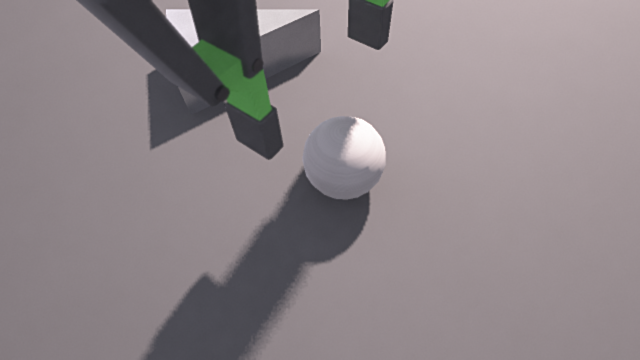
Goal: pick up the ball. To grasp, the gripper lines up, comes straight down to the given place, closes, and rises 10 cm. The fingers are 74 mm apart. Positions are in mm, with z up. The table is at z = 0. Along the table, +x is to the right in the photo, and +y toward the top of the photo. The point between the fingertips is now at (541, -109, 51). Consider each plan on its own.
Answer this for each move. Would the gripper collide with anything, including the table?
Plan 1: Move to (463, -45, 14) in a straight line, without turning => Yes
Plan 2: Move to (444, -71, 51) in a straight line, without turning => No
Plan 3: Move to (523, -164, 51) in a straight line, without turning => No
